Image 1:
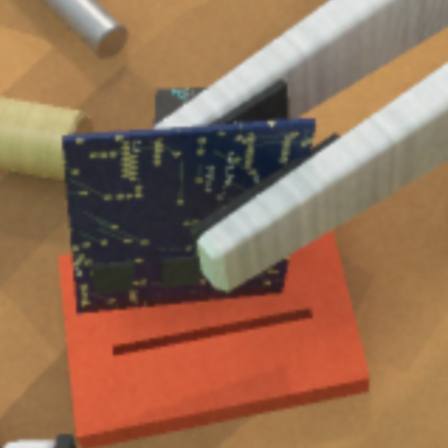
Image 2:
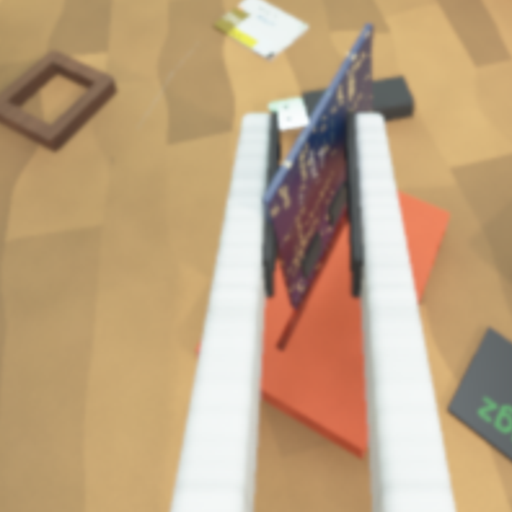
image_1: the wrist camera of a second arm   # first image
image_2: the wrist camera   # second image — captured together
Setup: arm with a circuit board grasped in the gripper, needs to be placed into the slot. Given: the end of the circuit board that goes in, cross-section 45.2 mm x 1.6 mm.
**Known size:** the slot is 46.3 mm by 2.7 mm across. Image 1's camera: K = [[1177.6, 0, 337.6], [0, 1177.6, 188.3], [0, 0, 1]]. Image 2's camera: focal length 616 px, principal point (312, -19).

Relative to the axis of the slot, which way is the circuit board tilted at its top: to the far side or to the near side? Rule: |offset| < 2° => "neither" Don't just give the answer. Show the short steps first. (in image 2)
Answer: Lower end at (334, 228)
50 mm back along its center line: (325, 134)
If it were straight, that would be at (339, 108)
The difference has a component of 24.3 px to the near side
At about 3.72 px/mm, that's 24.3 / 3.72 = 6.5 mm
Its top leans asin(6.5 / 50) = 7° that way, so its lower end points to the far side
Answer: Near side
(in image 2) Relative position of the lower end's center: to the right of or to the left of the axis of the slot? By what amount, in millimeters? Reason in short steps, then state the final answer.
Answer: Lower end at (334, 228), slot at (319, 269)
Gap along the axis ≈ 14.4 mm
Pushed straight in, it lands at (333, 254)
Its miss has a component of 13.5 px right
Scale that way ≈ 3.53 px/mm
Offset = 13.5 / 3.53 = 3.8 mm
Answer: 3.8 mm right
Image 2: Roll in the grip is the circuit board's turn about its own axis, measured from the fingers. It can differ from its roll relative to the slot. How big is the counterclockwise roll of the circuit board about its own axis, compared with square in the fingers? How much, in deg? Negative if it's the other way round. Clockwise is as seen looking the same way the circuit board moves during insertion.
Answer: -28
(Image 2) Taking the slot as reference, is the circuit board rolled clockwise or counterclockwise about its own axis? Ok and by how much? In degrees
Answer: 1° clockwise
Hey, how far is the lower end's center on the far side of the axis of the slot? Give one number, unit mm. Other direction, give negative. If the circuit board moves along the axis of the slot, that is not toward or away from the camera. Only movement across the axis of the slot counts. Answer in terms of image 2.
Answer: 4.4
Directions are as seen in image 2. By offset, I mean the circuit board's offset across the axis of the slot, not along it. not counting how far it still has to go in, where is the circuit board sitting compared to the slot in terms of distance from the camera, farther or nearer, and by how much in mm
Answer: farther, 4.4 mm
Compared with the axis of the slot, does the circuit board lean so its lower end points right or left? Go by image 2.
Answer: Right
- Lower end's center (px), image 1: (181, 300)
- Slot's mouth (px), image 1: (213, 331)
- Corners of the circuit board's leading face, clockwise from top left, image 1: (77, 308), (279, 287), (280, 294), (78, 314)
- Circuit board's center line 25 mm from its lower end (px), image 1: (184, 240)
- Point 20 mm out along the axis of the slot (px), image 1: (205, 290)
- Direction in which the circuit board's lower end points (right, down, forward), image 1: [-0.14, 0.57, 0.81]
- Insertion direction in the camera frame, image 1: [0.00, 0.55, 0.84]
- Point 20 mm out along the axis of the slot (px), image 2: (319, 232)
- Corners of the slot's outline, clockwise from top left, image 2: (348, 200), (356, 204), (283, 352), (274, 347)
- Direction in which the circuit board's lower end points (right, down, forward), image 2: [0.06, 0.69, 0.72]
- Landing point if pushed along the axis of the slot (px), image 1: (188, 330)
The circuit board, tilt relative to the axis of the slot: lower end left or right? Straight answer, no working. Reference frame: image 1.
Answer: Left
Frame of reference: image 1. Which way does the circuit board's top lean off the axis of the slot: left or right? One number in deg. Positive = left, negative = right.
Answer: -8
